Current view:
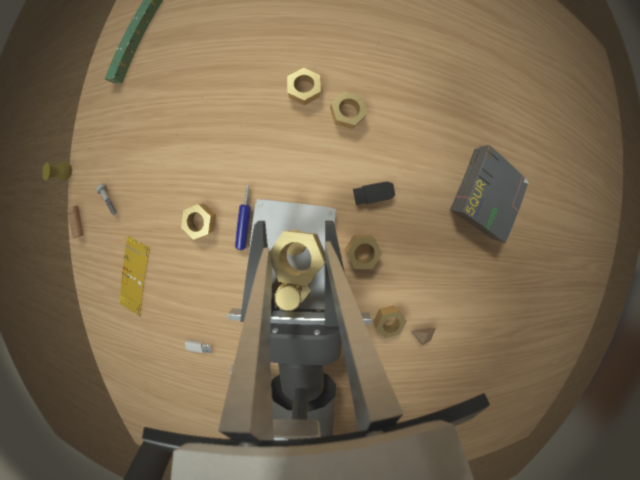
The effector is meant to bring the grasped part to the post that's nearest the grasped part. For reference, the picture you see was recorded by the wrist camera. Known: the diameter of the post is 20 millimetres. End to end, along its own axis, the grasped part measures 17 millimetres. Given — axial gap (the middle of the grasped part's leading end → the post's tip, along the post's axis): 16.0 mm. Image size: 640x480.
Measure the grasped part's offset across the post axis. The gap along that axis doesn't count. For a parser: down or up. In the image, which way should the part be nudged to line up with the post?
up

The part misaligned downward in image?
Yes

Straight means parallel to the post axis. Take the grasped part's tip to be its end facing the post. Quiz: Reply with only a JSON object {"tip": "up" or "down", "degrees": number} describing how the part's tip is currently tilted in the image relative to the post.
{"tip": "up", "degrees": 4}

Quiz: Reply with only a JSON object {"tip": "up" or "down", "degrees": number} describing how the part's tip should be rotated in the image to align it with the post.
{"tip": "down", "degrees": 4}

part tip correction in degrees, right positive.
-13
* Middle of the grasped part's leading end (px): (301, 255)
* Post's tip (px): (294, 242)
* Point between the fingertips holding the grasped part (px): (297, 253)
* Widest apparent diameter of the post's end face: 24 px
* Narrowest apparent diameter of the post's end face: 24 px
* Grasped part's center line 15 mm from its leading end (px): (295, 258)
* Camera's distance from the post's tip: 18.8 cm
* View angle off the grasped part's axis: 15 degrees
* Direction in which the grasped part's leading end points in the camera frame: [0.16, -0.06, 0.99]
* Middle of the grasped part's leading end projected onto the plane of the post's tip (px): (301, 254)
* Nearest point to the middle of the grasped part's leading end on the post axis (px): (293, 242)
